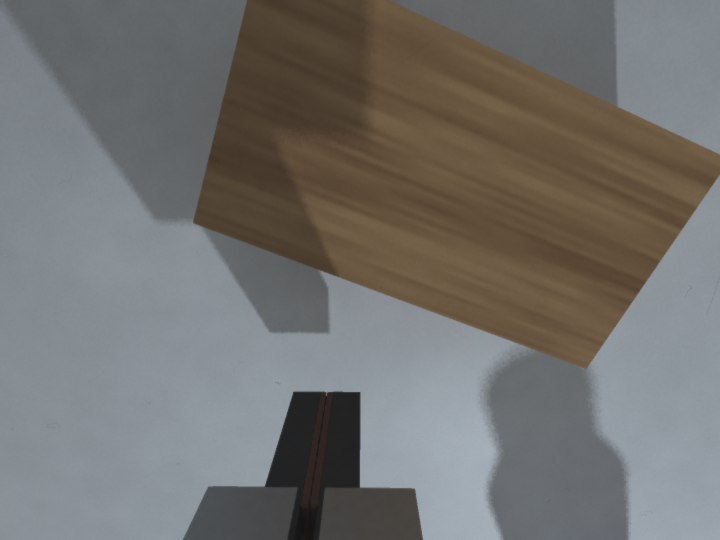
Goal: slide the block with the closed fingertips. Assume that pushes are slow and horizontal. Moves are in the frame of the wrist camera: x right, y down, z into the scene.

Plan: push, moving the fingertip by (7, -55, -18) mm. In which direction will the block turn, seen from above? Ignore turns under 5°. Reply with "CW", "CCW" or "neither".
CW
